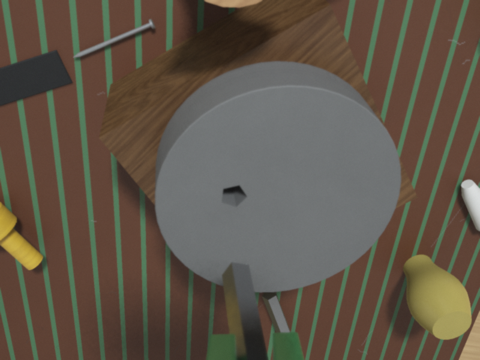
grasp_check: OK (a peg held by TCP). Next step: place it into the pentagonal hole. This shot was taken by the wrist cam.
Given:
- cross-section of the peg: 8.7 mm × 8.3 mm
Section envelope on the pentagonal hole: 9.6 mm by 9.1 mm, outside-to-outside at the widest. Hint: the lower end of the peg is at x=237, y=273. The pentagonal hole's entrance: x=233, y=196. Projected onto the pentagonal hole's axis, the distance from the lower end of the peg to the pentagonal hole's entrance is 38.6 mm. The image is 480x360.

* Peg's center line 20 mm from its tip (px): x=244, y=319
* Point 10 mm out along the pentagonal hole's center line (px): x=236, y=212
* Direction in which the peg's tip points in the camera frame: [-0.12, -0.46, 0.88]
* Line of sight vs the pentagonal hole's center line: 35°
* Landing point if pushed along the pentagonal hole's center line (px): x=225, y=200
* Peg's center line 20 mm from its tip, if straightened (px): x=245, y=323
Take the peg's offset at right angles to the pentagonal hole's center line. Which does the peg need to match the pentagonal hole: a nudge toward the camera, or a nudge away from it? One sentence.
It needs a nudge toward the camera.
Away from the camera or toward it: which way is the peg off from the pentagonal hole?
away
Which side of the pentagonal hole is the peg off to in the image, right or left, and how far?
Left, 3.2 mm
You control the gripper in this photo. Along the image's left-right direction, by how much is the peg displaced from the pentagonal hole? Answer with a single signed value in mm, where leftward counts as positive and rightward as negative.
+3.2 mm
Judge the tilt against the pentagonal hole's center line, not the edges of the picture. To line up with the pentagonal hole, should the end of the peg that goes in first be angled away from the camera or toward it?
toward
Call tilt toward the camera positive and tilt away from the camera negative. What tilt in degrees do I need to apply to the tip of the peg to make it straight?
+5°
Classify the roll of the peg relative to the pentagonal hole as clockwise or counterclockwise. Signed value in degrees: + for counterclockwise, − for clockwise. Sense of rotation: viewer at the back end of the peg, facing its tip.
-27
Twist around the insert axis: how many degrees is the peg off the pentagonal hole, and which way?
27°, clockwise
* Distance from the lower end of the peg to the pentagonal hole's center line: 3.4 mm
